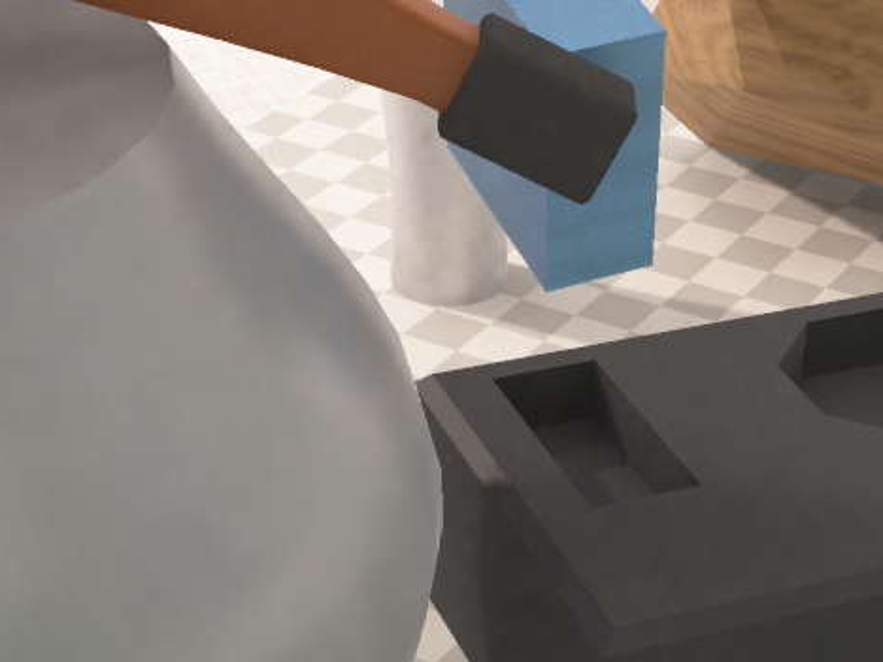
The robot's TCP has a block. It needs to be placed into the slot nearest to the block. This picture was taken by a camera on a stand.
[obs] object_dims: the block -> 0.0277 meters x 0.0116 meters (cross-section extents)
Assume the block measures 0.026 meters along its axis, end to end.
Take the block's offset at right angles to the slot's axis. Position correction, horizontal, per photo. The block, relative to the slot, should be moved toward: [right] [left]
Right

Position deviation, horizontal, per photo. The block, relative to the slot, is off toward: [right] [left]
Left

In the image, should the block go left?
No

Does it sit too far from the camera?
No.

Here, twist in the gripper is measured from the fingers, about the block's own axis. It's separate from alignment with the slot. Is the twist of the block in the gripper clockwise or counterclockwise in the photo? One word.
counterclockwise

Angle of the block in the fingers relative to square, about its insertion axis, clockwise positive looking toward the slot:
-22°

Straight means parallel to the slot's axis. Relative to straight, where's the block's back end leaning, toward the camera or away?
It's leaning toward the camera.

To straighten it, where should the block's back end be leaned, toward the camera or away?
It should be leaned away from the camera.

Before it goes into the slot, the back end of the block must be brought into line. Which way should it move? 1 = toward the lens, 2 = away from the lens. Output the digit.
2
